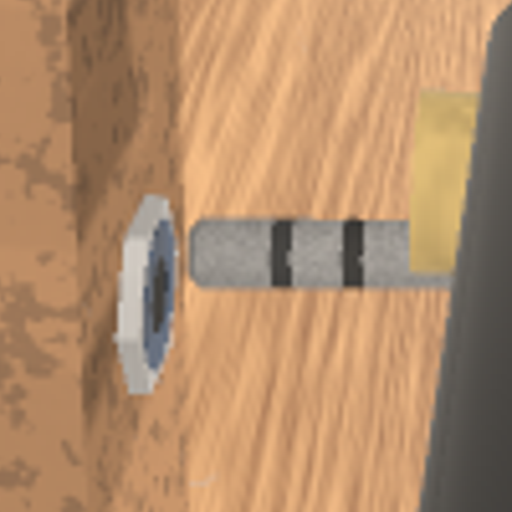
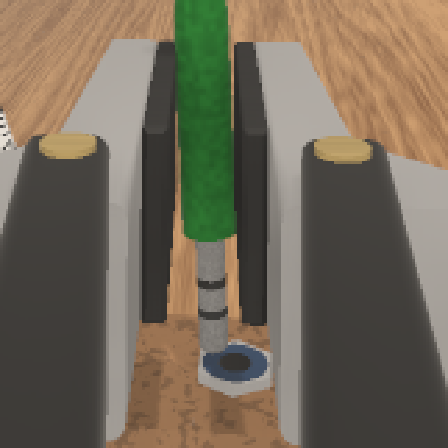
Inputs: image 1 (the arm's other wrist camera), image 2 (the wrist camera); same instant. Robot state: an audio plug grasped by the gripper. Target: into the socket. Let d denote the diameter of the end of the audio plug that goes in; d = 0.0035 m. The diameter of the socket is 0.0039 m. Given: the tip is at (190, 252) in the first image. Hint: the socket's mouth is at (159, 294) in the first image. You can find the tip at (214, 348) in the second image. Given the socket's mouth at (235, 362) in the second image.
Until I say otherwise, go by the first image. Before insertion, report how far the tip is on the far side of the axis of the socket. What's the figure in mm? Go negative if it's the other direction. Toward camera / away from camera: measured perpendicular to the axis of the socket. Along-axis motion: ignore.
-1

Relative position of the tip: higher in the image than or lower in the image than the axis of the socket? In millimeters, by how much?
Higher, 2 mm

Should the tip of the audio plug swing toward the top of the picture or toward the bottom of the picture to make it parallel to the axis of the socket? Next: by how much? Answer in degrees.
Up, 2°

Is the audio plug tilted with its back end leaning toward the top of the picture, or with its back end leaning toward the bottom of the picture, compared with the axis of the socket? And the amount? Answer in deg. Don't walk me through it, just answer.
Up, 2°
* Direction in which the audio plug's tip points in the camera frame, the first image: [-1.00, -0.01, -0.01]
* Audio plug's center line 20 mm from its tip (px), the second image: (207, 178)
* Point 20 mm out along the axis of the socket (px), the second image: (236, 193)
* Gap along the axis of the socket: 2 mm
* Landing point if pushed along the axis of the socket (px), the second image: (214, 362)
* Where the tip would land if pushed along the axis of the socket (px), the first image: (157, 251)
